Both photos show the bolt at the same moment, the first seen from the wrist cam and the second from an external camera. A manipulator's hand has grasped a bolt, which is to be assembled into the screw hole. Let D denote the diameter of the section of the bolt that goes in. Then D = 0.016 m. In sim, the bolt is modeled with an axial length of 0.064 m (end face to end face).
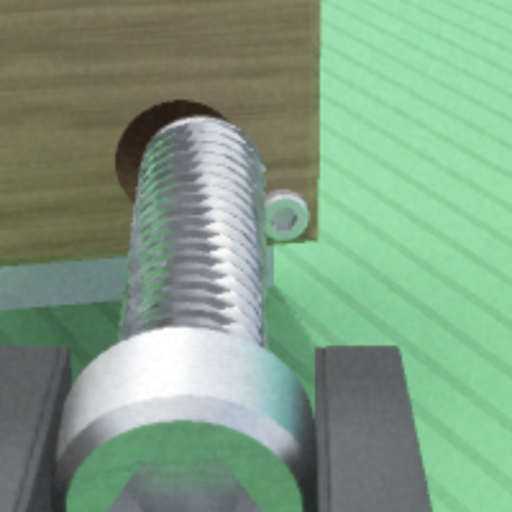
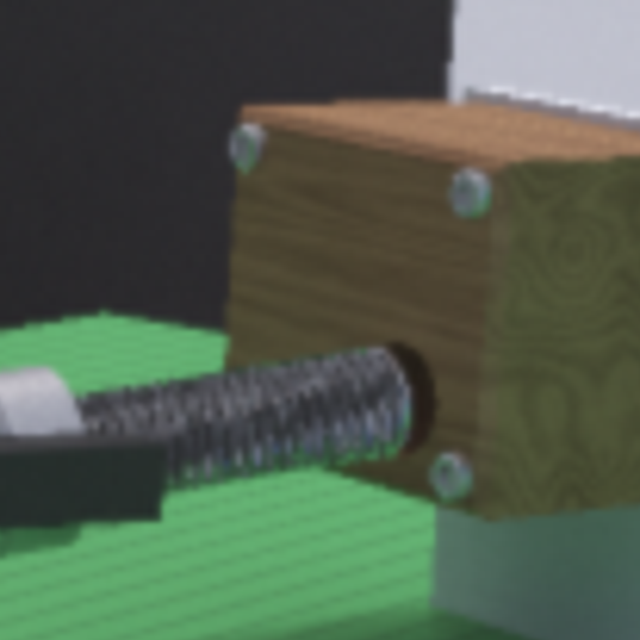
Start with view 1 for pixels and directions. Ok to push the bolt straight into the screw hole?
Not yet. Swing the bolt's rear end 11° right and 4° closer to the camera, pivoting on its tip. Shift the bolt 2.4 mm left. Then push it straight in.
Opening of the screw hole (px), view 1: (178, 160)
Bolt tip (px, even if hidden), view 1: (202, 169)
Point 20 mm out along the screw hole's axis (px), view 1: (199, 224)
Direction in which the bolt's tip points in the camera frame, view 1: [-0.02, -0.53, 0.84]
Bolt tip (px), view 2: (384, 400)
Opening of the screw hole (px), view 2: (399, 399)
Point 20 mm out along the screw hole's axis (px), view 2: (290, 408)
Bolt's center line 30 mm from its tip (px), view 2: (197, 431)
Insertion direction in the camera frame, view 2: [0.77, 0.00, 0.64]
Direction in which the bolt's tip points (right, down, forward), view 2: [0.86, -0.10, 0.49]
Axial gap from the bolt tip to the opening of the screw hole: 4.9 mm
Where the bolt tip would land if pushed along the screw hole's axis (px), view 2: (410, 398)
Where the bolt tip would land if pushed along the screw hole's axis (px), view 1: (196, 154)
